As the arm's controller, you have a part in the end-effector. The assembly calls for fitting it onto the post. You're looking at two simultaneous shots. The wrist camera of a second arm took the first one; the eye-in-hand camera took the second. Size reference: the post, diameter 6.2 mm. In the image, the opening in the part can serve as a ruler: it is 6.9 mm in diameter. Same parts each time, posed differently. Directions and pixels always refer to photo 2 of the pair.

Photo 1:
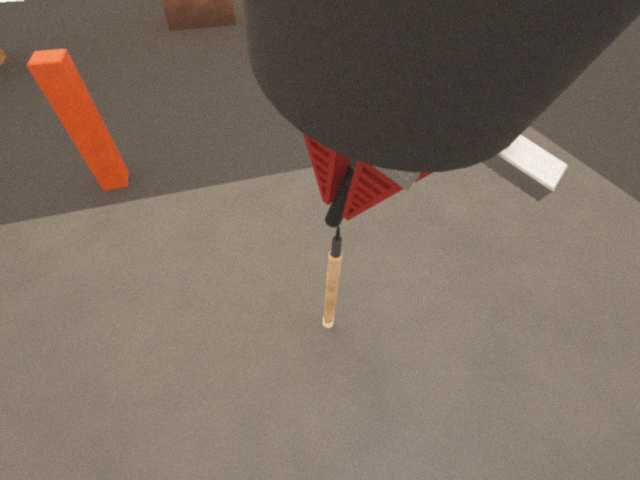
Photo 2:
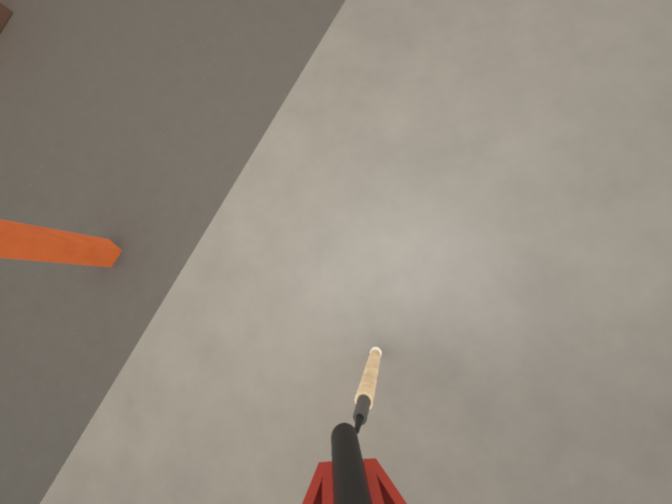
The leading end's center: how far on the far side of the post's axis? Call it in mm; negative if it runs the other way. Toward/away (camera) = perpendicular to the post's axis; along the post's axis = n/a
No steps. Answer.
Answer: 1.8
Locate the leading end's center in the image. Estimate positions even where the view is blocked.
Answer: (344, 436)
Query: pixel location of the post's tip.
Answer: (356, 431)
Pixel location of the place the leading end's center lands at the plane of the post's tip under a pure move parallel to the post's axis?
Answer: (345, 431)

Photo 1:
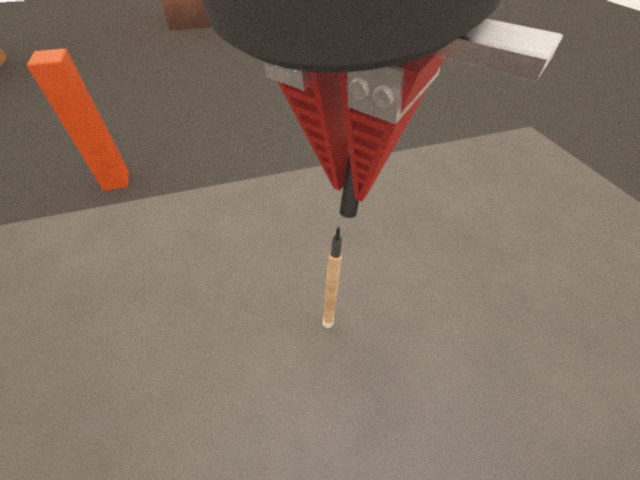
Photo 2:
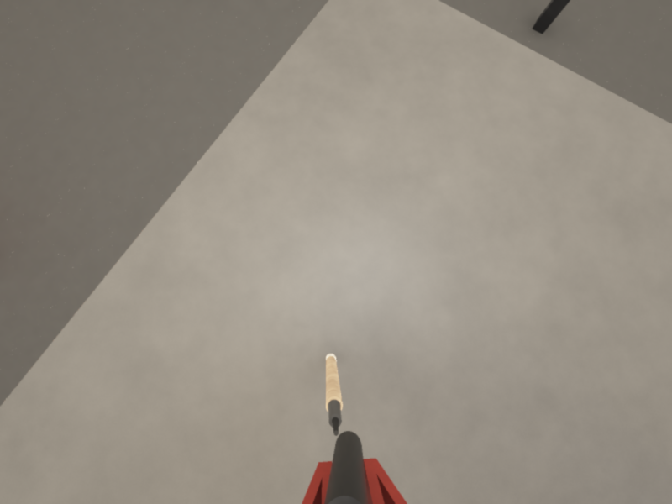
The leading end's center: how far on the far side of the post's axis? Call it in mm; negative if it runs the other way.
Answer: -1.2
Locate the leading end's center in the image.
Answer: (348, 446)
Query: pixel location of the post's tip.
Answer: (336, 433)
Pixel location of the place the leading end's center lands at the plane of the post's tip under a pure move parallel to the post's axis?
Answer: (345, 428)

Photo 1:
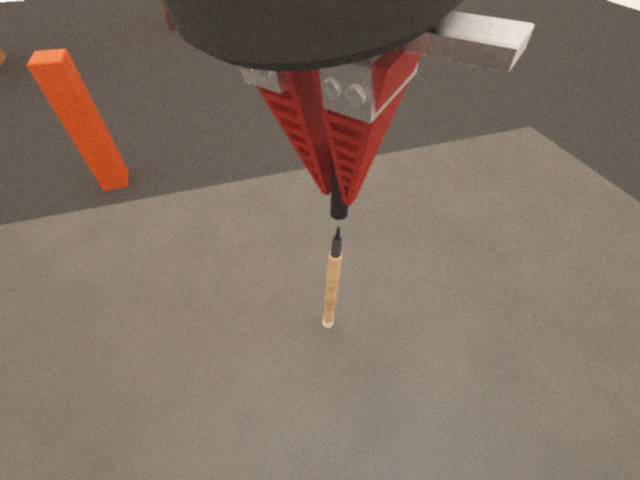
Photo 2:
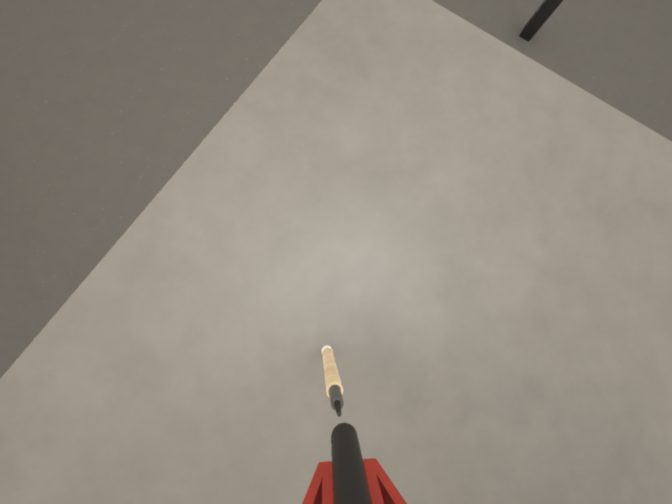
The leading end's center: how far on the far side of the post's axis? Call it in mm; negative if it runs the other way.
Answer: 2.0
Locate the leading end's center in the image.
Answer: (344, 436)
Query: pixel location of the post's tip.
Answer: (339, 414)
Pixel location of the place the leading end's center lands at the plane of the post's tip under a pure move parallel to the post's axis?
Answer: (340, 419)

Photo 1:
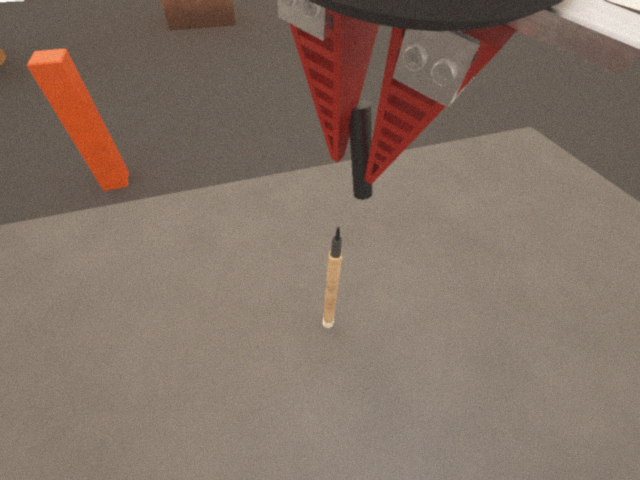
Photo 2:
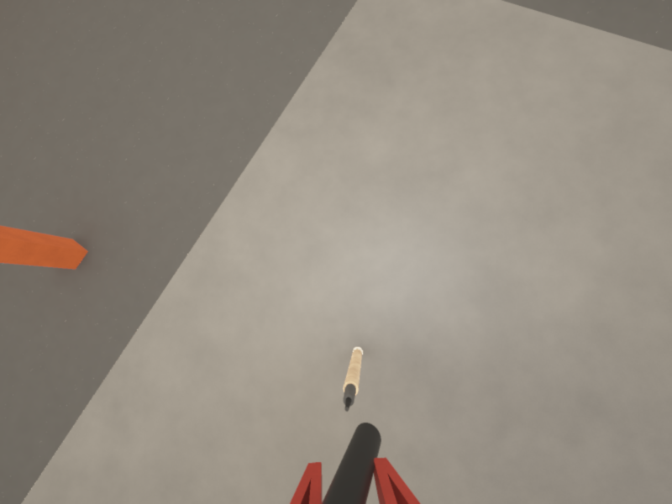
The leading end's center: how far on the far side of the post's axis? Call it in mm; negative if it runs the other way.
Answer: -4.7
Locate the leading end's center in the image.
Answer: (367, 436)
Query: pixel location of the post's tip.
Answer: (346, 409)
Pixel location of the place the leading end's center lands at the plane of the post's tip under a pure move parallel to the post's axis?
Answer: (368, 402)
